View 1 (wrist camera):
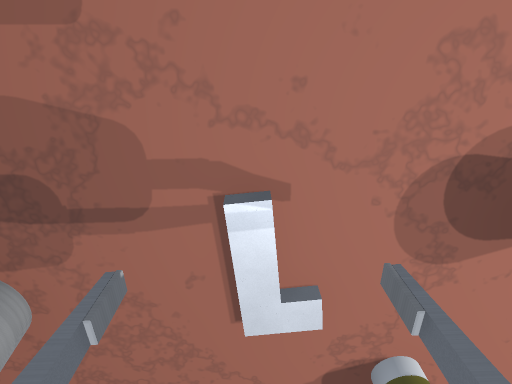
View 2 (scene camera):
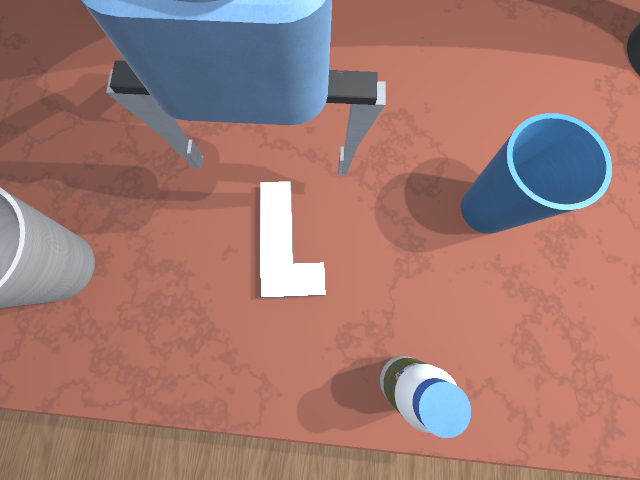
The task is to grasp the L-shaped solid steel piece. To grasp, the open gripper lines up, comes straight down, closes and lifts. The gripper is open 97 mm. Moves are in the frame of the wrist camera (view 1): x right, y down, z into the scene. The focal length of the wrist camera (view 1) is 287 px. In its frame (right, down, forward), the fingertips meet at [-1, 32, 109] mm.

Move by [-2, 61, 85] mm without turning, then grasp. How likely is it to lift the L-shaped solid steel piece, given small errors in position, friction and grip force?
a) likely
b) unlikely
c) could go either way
c

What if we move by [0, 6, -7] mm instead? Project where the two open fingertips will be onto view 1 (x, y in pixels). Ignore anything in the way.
[116, 302] and [390, 294]

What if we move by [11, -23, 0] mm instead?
[154, 218] and [409, 212]

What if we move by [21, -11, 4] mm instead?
[184, 248] and [430, 242]

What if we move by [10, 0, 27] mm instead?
[173, 262] and [378, 256]

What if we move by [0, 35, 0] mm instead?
[125, 372] and [381, 364]

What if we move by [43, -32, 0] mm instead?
[239, 193] and [494, 187]
